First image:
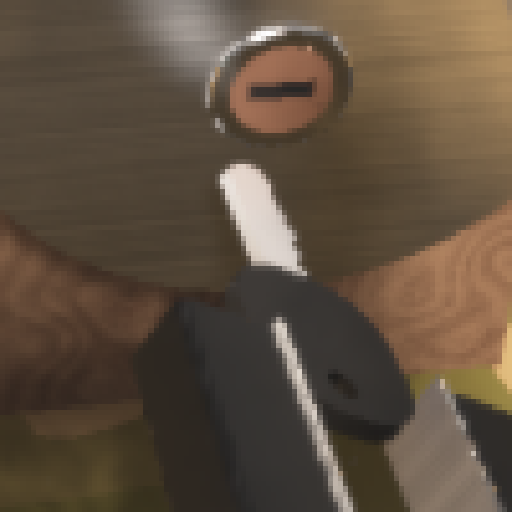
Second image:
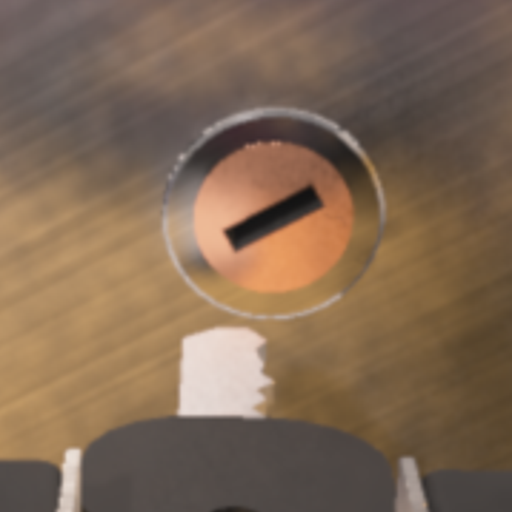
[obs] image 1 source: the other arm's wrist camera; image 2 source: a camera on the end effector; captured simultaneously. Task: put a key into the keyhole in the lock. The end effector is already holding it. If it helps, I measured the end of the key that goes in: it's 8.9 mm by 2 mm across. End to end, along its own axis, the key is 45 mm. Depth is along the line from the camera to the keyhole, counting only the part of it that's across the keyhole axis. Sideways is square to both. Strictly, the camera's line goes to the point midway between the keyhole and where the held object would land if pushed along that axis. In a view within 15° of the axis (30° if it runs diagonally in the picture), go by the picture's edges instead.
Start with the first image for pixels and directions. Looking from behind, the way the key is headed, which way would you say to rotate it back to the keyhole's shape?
Counterclockwise.
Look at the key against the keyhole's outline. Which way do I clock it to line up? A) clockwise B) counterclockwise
B
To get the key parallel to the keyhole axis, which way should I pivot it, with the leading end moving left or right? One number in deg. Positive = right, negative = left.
0.6
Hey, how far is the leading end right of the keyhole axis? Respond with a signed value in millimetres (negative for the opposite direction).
-9.0
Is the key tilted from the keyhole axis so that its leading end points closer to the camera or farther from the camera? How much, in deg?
1.5° farther
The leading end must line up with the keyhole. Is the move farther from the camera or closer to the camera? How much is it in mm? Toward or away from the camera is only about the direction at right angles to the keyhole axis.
2.4 mm closer
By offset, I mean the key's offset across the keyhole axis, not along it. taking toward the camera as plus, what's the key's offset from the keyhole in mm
-2.4 mm
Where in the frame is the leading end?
(245, 170)
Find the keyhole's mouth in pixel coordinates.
(282, 90)
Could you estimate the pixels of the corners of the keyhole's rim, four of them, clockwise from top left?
(249, 85), (316, 79), (314, 95), (247, 101)
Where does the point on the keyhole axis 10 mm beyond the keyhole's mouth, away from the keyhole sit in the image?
(302, 136)
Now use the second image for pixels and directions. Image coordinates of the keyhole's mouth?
(273, 218)
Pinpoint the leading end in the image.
(232, 338)
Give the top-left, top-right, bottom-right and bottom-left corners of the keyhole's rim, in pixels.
(221, 229), (312, 182), (325, 206), (234, 253)
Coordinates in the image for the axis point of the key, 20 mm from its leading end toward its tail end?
(233, 424)
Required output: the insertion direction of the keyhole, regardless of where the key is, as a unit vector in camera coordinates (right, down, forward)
[0.08, -0.37, 0.93]
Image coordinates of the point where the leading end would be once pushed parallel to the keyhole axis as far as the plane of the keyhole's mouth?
(230, 301)
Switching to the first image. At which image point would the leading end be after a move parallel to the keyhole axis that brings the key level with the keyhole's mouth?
(227, 126)
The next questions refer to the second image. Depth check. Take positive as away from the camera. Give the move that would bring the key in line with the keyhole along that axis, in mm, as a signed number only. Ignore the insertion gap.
-8.1
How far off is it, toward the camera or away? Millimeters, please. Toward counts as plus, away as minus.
-8.1 mm
